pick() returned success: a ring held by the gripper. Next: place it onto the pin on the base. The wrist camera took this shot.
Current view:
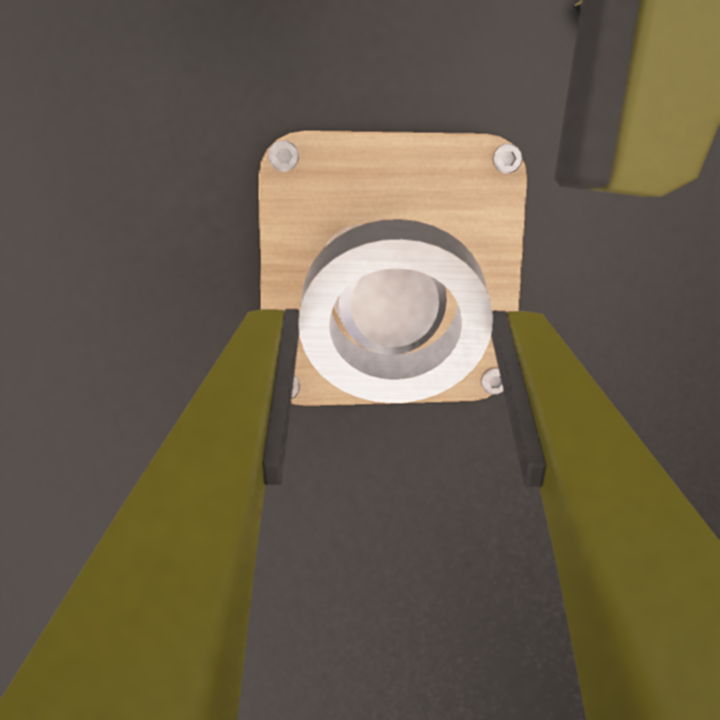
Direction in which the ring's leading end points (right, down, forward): [0.00, -0.58, 0.82]
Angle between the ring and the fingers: 0.0°
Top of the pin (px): (395, 303)
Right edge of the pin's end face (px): (438, 302)
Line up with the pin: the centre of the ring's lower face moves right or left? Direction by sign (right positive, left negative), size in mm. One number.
2
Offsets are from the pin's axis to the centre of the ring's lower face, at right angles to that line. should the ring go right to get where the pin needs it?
yes
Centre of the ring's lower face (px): (394, 302)
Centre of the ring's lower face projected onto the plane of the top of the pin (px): (386, 294)
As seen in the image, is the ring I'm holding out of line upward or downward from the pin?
upward
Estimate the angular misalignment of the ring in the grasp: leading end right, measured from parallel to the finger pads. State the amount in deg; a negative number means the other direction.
0.0
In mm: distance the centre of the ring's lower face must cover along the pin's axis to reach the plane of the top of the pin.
Can't tell exactly from nearly end-on: probably 2 to 18 mm. A look from the side would help.
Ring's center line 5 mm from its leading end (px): (395, 318)
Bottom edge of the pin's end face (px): (394, 347)
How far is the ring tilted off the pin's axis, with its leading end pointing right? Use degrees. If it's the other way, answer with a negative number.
7.6
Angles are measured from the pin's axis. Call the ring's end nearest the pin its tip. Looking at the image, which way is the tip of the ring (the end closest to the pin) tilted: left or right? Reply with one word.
right
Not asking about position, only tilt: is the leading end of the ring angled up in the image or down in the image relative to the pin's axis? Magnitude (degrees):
Up, 20.4°
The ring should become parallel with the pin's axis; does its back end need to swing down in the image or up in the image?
Up
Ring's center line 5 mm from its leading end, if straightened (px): (399, 308)
